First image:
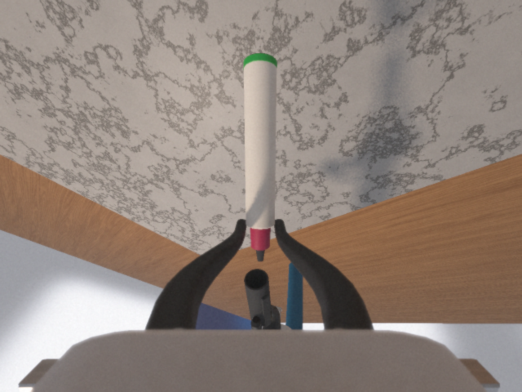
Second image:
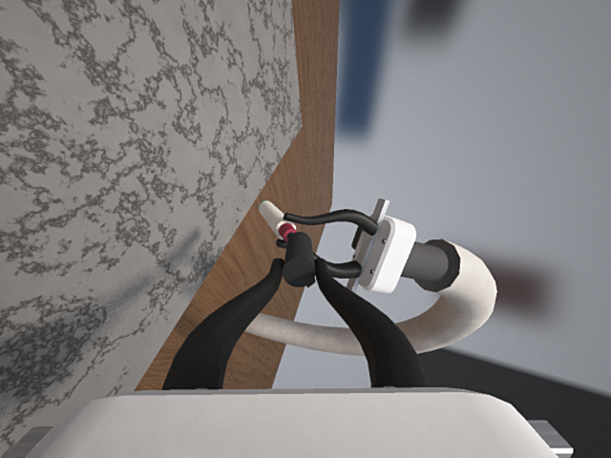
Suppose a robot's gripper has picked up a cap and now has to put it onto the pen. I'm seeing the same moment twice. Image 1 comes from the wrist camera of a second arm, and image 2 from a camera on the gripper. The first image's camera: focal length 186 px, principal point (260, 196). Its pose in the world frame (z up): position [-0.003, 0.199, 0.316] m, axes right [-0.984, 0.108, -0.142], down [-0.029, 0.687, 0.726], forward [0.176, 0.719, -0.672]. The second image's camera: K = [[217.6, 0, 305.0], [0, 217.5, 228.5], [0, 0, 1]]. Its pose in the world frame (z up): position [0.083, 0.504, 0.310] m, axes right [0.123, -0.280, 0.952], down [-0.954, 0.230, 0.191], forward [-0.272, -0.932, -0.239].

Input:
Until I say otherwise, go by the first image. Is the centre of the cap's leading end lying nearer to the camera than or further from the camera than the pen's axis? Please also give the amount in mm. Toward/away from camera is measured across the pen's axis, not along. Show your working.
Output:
The first image: leading end at (256, 278), pen at (260, 260)
The second image: leading end at (299, 243), pen at (294, 240)
Let g be the gap along the axis, d the offset away from the first image's camera, and s the offset to the right in the first image
s ≈ -3.1 mm
In the first image it looks 13.6 mm out along the axis: 0.88 g - 0.48 d - 0.01 s = 13.6
In the second image it looks 1.1 mm across the axis (right is positive): -0.55 d - 0.83 s = 1.1
Solving: g = 16.9 mm, d = 2.7 mm
=> Further, 2.7 mm

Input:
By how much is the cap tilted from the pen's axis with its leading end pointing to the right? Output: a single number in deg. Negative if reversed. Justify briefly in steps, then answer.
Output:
Leading end at (256, 278)
30 mm back along its center line: (259, 301)
If it were straight, that would be at (256, 312)
The difference has a component of 2.8 px to the right
At about 1.2 px/mm, that's 2.8 / 1.2 = 2.3 mm
Its tail end leans asin(2.3 / 30) = 4° that way, so its leading end points to the left
=> -4

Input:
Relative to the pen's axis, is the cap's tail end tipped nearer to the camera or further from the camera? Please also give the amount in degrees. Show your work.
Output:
Leading end at (256, 278)
30 mm back along its center line: (259, 301)
If it were straight, that would be at (256, 312)
The difference has a component of 8.9 px further from the camera
At about 0.91 px/mm, that's 8.9 / 0.91 = 9.8 mm
Its tail end leans asin(9.8 / 30) = 19° that way, so its leading end points nearer to the camera
=> Further, 19°

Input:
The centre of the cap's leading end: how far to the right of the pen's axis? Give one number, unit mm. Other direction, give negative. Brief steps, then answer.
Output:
Leading end at (256, 278), pen at (260, 260)
Gap along the axis ≈ 16.9 mm
Pushed straight on, it lands at (256, 258)
Its miss has a component of 4.1 px to the left
Scale that way ≈ 1.32 px/mm
Offset = 4.1 / 1.32 = 3.1 mm
=> -3.1
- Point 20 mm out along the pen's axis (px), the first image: (260, 284)
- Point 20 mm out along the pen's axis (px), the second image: (302, 248)
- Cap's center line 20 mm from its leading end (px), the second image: (299, 253)
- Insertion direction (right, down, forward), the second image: [-0.35, -0.30, 0.89]
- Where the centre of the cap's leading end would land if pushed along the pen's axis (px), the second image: (293, 236)
